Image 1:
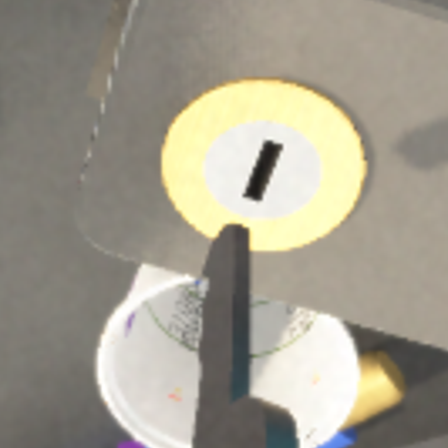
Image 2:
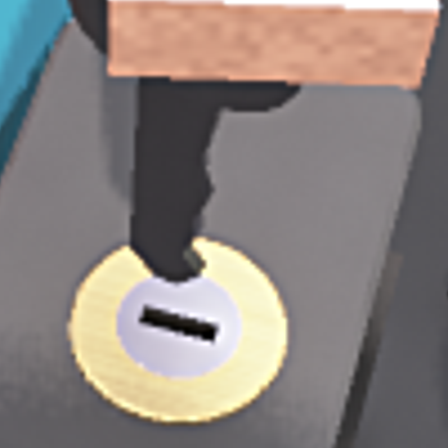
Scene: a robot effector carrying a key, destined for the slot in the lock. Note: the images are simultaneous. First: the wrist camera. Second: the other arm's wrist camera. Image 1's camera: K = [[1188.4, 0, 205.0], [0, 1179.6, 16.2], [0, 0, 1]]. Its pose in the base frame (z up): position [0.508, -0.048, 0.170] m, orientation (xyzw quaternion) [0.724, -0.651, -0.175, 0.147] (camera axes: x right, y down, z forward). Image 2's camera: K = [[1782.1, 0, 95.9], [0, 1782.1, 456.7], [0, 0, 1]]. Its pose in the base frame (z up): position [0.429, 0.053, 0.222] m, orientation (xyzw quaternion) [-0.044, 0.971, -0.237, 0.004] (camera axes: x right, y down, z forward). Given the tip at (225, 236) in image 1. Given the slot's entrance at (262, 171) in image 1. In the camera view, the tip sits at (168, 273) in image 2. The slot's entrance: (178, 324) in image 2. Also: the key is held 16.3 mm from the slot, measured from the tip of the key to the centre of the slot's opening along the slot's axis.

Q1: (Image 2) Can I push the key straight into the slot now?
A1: No. Turn the key 9° anticlockwise, as seen from its tail end. Shift the key 1.6 mm to the right and 4.0 mm away from the viewer. Then slide it straight in.
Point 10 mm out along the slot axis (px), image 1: (261, 219)
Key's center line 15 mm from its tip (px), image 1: (222, 329)
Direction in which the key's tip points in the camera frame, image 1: [0.04, -0.44, 0.90]
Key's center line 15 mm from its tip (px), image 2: (176, 185)
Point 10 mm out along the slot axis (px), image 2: (183, 276)
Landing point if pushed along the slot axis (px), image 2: (161, 352)
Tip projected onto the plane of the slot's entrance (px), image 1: (231, 155)
